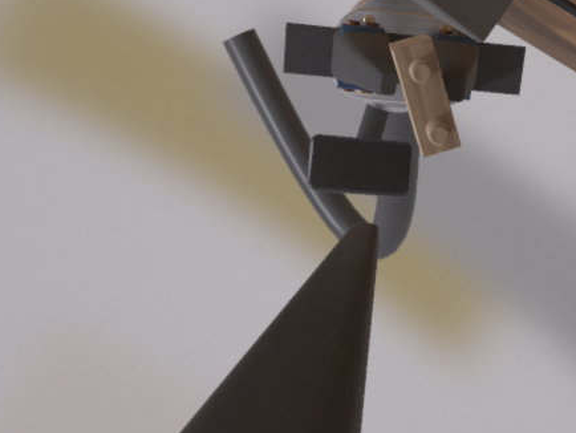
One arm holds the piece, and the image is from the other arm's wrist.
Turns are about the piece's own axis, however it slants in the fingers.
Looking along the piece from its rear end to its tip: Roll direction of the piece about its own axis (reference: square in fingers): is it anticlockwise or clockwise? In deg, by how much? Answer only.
22 degrees clockwise

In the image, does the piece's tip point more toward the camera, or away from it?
Toward

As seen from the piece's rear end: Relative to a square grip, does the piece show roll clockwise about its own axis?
Yes

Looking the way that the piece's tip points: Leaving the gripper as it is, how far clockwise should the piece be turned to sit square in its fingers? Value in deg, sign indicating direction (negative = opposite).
-22
